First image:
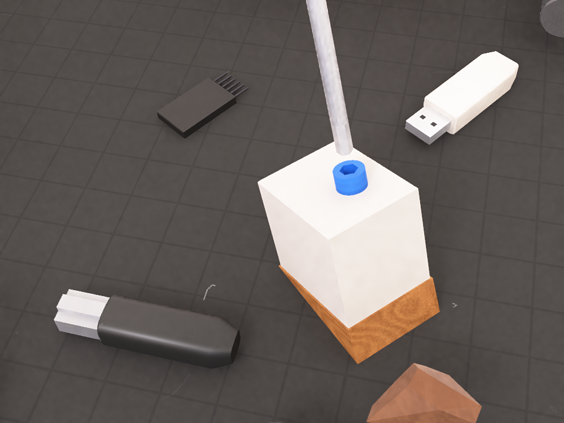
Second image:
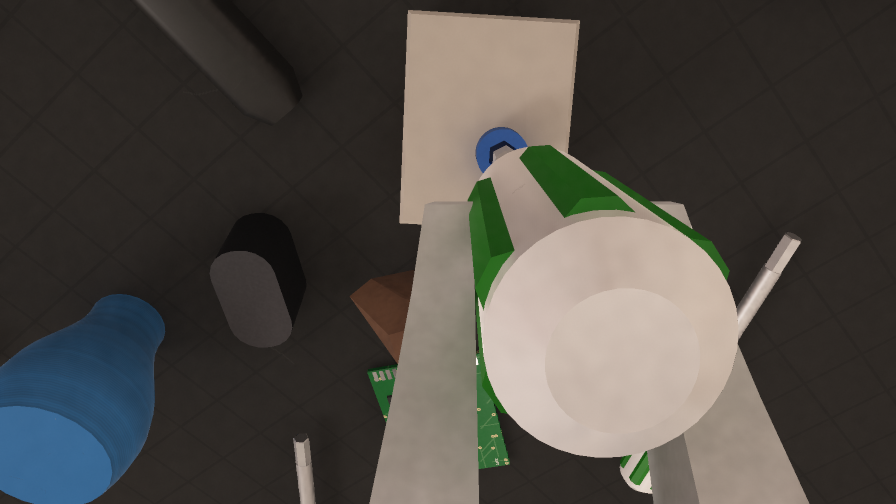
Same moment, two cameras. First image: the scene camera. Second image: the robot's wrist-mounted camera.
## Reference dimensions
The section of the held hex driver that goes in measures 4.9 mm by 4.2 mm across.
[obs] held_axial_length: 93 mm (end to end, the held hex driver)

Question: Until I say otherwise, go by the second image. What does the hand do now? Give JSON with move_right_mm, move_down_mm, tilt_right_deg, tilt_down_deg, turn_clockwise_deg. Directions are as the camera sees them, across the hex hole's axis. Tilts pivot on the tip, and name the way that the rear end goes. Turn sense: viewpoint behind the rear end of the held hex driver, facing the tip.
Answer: {"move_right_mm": 0.0, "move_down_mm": 0.1, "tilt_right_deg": 0, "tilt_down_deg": 0, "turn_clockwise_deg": 0}
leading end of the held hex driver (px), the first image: (345, 151)
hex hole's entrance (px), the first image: (348, 169)
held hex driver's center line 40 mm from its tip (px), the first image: (319, 21)
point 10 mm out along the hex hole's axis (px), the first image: (343, 140)
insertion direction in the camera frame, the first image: [0.21, 0.78, 0.59]
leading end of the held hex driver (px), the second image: (505, 159)
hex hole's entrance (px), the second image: (502, 155)
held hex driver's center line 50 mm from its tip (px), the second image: (534, 210)
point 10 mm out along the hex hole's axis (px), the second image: (506, 162)
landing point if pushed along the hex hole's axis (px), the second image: (502, 155)
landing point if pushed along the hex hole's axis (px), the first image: (348, 169)
